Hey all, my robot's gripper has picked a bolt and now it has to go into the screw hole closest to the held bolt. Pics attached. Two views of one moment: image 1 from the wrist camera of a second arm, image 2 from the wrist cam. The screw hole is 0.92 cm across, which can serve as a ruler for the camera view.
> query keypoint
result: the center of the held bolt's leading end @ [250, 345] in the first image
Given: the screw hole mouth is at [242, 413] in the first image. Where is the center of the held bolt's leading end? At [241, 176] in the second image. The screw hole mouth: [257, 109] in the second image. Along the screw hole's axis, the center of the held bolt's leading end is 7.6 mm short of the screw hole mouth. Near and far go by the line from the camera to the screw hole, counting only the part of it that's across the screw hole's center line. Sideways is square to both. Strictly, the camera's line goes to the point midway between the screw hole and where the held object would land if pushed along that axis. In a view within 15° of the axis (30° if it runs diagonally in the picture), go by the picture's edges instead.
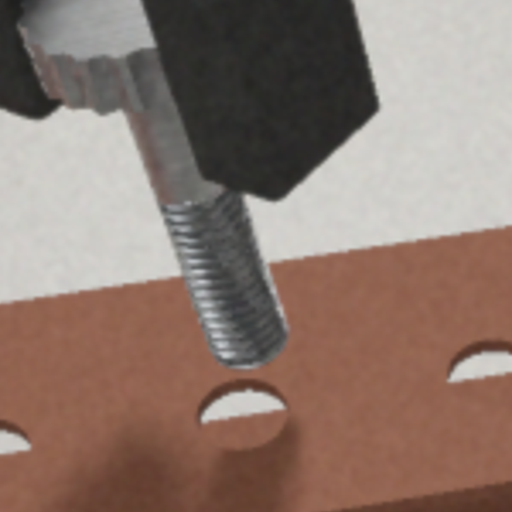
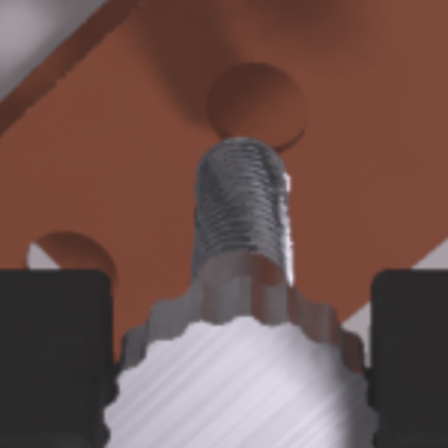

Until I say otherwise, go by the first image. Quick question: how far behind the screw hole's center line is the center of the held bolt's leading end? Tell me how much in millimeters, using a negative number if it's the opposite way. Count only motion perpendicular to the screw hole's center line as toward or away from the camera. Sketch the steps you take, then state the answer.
The first image: tip at [250, 345], screw hole at [242, 413]
The second image: tip at [241, 176], screw hole at [257, 109]
Let g be the gap along the axis, d the offset away from the first image's camera, and s the offset to the right in the first image
s ≈ 2.0 mm
In the first image it looks 6.4 mm out along the axis: 0.64 g + 0.76 d - 0.01 s = 6.4
In the second image it looks 1.1 mm across the axis (right is positive): 0.94 d - 0.35 s = 1.1
Solving: g = 7.8 mm, d = 1.9 mm
So: 1.9
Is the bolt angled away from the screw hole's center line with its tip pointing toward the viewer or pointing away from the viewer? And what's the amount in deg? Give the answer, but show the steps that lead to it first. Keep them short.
Tip at [250, 345]
30 mm back along its center line: [163, 91]
If it were straight, that would be at [209, 113]
The difference has a component of 34.1 px away from the viewer
At about 7.75 px/mm, that's 34.1 / 7.75 = 4.4 mm
Its tail end leans asin(4.4 / 30) = 8° that way, so its tip points toward the viewer
So: Toward, 8°
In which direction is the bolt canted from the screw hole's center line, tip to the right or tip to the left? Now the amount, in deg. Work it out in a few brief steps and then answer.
Tip at [250, 345]
30 mm back along its center line: [163, 91]
If it were straight, that would be at [209, 113]
The difference has a component of 41.5 px to the left
At about 11.69 px/mm, that's 41.5 / 11.69 = 3.6 mm
Its tail end leans asin(3.6 / 30) = 7° that way, so its tip points to the right
So: Right, 7°
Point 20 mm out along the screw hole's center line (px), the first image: [215, 275]
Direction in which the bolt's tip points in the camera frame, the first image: [0.16, 0.70, 0.69]
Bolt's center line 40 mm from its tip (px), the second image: [241, 437]
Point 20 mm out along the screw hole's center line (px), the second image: [211, 210]
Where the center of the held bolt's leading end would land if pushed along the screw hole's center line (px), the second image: [257, 138]
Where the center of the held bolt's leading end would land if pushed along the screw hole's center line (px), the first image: [259, 395]
